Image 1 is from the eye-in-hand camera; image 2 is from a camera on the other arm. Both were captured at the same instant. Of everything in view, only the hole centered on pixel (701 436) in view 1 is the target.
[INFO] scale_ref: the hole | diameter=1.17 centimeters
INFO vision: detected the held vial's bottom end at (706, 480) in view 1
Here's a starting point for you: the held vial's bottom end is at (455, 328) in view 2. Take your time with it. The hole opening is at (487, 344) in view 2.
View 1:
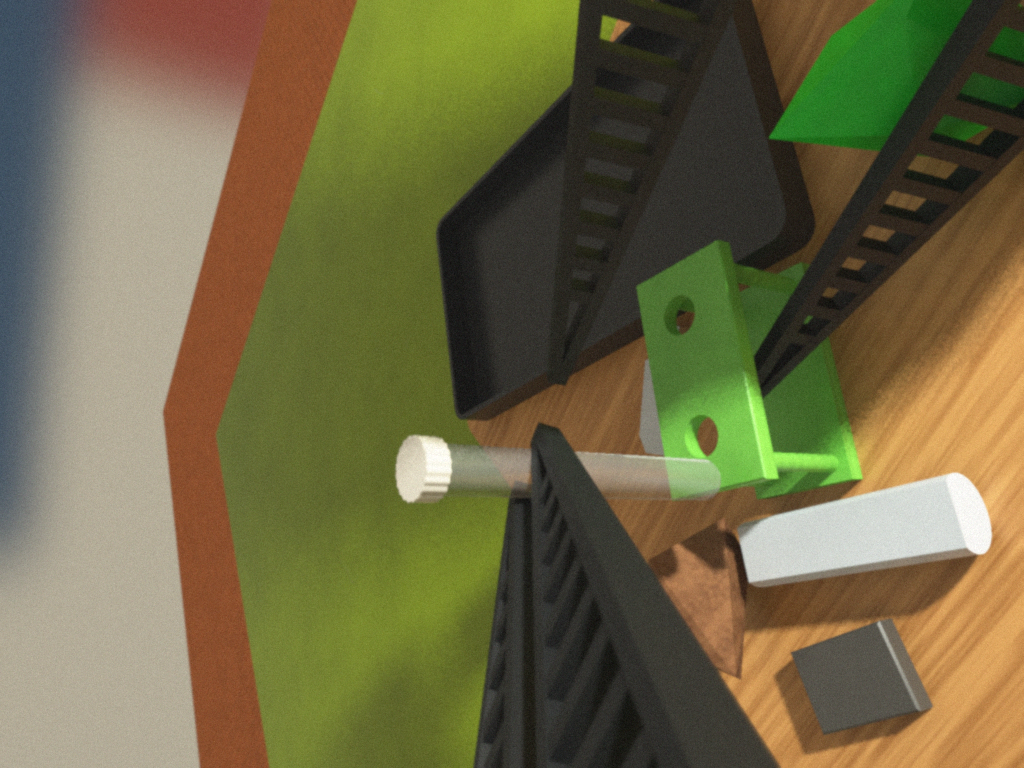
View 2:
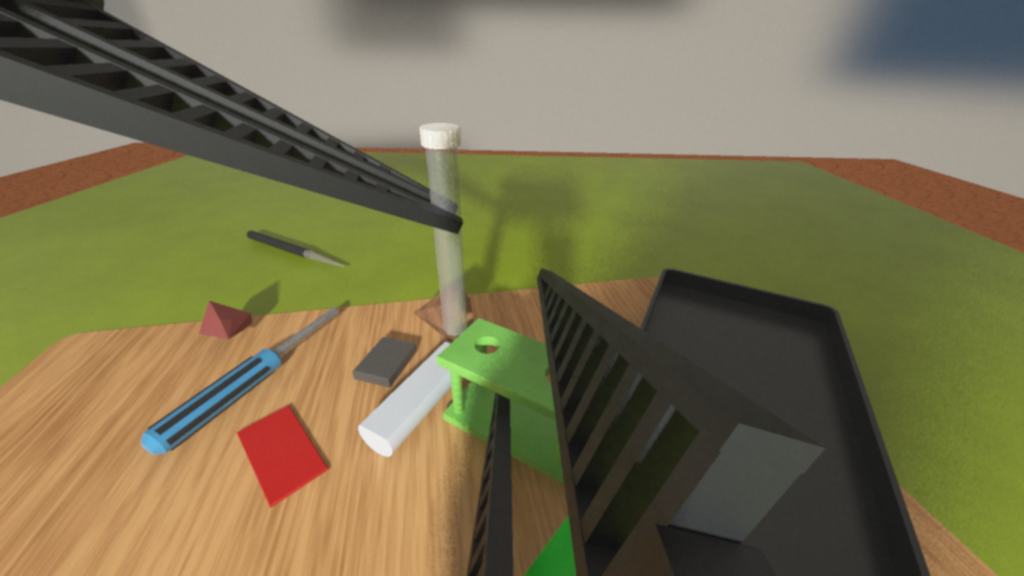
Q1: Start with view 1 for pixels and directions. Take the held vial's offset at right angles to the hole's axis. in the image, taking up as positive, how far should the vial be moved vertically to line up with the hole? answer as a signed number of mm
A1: +11.4 mm

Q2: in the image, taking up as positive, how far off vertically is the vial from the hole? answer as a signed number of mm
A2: -11.4 mm

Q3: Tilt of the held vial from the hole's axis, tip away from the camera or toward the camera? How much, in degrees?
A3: away, 1 deg

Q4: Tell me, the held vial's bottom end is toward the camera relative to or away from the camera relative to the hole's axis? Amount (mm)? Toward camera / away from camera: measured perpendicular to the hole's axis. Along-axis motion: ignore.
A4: toward, 8.5 mm

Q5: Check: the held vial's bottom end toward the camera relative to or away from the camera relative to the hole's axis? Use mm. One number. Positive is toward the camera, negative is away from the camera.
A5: 8.5
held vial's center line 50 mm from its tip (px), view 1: (552, 474)
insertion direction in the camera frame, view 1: [0.82, 0.08, 0.56]
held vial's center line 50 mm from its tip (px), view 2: (447, 225)
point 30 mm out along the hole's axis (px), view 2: (486, 289)
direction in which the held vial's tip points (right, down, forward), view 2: [-0.03, 0.82, 0.56]
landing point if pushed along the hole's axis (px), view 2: (456, 342)
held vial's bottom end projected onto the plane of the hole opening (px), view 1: (726, 480)
